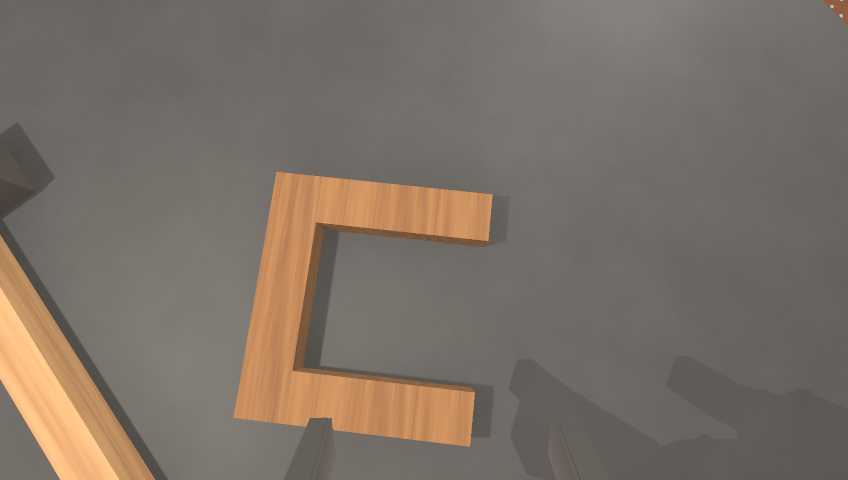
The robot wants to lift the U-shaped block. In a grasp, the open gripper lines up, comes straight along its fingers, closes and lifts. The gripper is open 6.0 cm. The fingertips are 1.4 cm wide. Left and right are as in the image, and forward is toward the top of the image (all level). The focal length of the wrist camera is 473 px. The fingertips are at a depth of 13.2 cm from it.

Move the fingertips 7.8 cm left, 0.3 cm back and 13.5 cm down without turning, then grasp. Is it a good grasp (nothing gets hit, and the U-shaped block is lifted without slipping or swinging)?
No

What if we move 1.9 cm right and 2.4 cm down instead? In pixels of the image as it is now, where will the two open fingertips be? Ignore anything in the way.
(405, 420) and (587, 417)

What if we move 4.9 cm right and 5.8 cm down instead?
(485, 404) and (636, 401)

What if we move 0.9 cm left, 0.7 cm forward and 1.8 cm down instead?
(318, 400) and (505, 397)

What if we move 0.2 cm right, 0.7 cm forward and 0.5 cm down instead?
(345, 408) and (551, 404)

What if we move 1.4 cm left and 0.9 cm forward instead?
(285, 402) and (497, 398)

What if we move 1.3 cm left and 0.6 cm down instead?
(293, 433) and (499, 429)

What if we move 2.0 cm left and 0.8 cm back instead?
(259, 467) and (476, 463)
